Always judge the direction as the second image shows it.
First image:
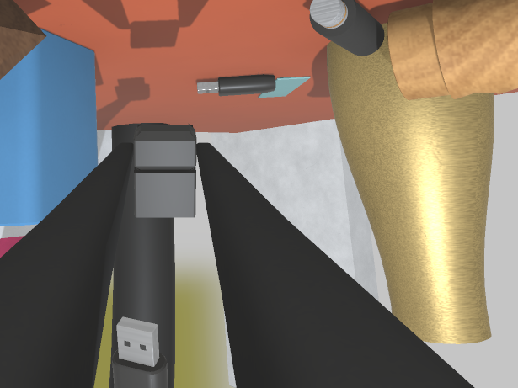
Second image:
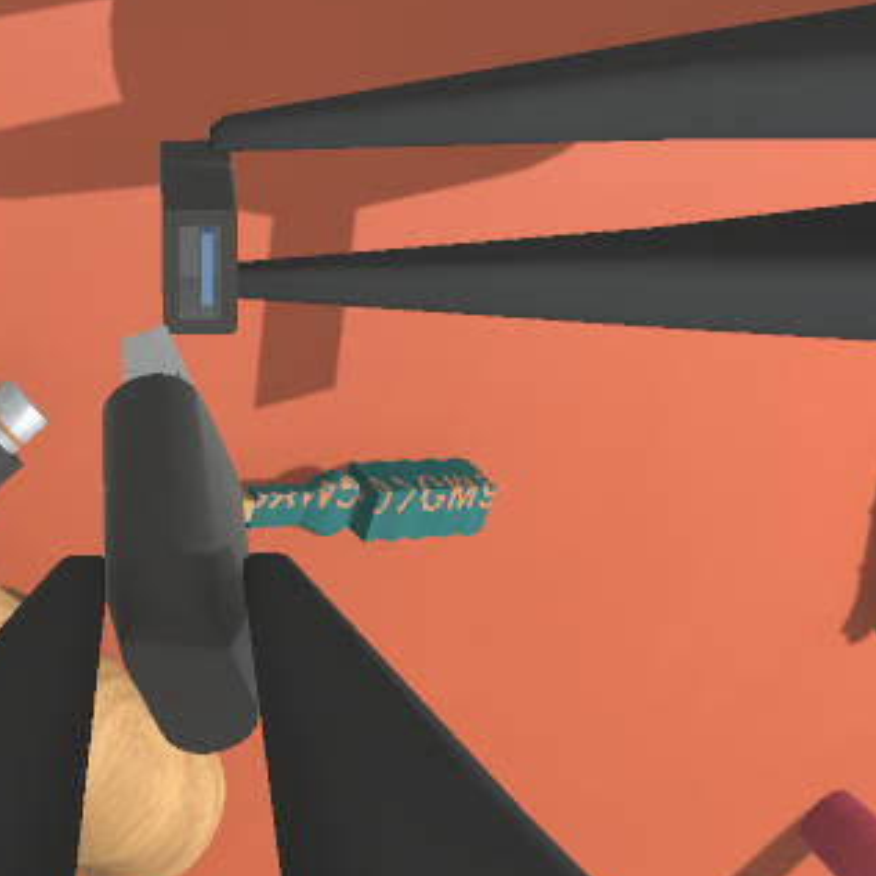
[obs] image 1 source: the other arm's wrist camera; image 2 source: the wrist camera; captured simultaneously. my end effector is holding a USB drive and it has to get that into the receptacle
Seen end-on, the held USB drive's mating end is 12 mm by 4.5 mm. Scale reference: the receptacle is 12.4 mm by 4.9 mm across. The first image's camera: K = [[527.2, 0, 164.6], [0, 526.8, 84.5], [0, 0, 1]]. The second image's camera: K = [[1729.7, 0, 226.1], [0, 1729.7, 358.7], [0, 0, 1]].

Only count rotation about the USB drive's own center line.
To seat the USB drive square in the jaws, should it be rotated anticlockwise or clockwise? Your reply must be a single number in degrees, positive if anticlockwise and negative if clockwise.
-21
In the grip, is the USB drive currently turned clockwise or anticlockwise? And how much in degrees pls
21 degrees anticlockwise
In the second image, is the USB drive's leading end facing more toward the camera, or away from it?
Away
